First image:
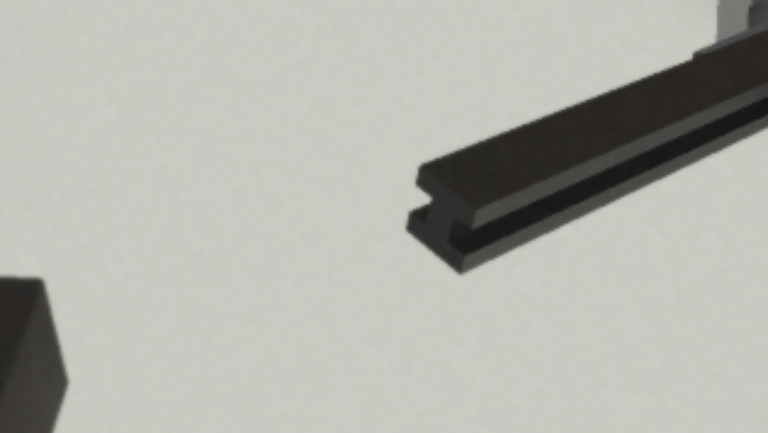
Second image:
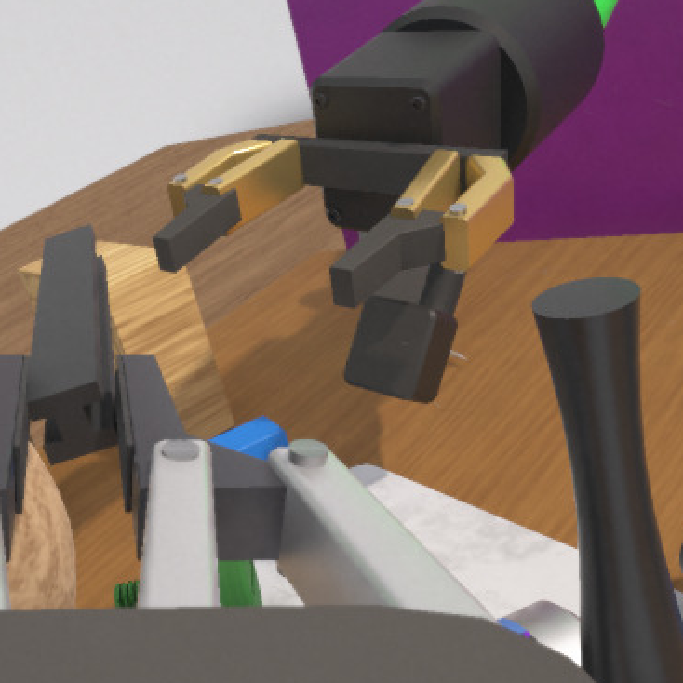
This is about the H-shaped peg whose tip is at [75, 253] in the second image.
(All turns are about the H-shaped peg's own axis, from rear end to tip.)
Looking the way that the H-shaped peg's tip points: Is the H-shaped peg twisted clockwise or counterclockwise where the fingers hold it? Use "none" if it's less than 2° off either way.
Counterclockwise
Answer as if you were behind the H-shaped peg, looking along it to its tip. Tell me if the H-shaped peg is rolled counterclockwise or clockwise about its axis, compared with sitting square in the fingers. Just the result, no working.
Counterclockwise
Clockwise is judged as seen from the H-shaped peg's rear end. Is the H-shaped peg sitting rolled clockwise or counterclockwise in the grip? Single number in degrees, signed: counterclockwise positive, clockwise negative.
19
